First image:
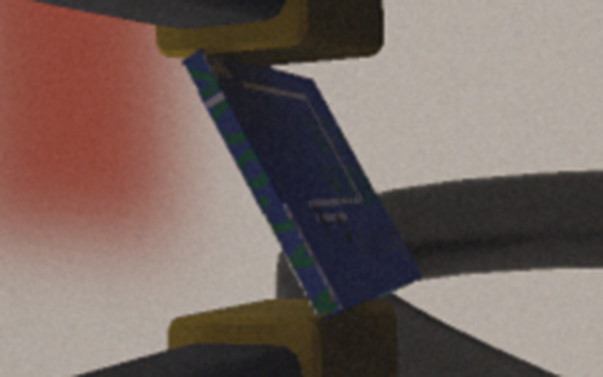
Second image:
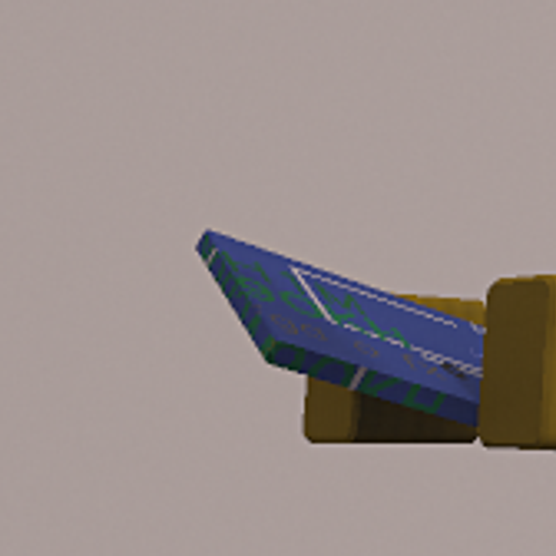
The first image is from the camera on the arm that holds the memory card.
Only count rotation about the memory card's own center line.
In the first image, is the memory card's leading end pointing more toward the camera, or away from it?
away
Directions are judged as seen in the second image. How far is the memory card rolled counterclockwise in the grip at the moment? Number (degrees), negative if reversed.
-27
